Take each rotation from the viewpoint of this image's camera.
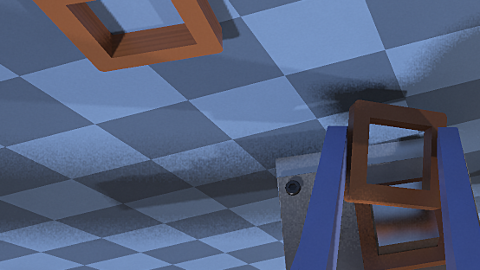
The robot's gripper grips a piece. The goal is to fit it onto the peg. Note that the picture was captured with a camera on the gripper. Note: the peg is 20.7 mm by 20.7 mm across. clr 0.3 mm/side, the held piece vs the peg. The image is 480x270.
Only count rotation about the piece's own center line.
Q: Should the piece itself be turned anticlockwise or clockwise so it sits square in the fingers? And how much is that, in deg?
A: Anticlockwise, 2°

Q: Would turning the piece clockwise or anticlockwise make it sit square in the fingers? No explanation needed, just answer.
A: Anticlockwise
